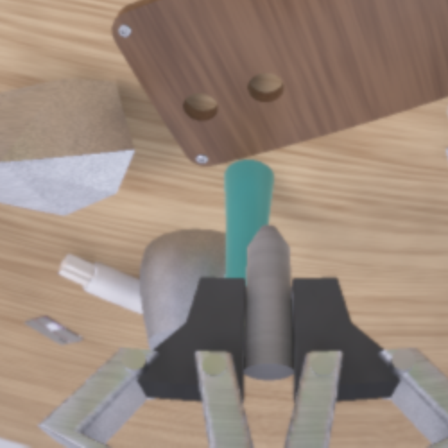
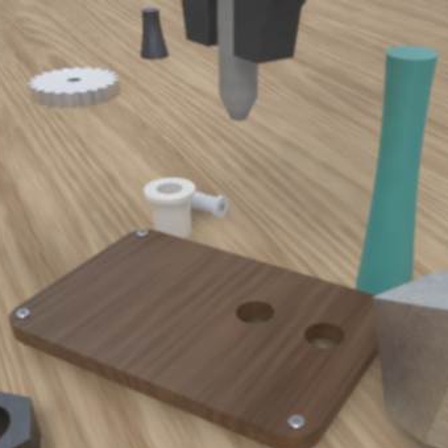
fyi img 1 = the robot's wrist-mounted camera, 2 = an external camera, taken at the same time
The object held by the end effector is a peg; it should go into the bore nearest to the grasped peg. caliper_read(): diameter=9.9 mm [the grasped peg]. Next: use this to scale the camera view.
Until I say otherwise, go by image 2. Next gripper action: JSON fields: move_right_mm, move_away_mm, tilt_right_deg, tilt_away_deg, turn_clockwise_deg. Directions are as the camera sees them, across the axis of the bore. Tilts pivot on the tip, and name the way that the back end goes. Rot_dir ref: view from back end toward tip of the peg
{"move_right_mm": 3.5, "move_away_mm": 1.1, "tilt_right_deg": -1, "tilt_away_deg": -1, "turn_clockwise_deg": 0}
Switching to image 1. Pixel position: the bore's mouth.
(265, 88)
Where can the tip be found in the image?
(268, 229)
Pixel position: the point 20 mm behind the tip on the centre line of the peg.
(268, 301)
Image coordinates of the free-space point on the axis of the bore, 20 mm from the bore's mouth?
(265, 127)
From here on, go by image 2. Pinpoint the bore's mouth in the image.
(255, 312)
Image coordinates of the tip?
(238, 118)
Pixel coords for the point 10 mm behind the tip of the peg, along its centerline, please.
(238, 78)
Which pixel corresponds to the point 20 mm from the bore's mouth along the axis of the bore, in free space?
(254, 257)
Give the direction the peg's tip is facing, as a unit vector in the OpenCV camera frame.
[-0.03, 0.83, 0.56]
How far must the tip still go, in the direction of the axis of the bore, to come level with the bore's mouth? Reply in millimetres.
62.2 mm
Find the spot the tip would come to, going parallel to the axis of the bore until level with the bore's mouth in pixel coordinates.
(243, 314)
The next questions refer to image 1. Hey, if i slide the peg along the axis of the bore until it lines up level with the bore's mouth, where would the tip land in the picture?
(269, 79)
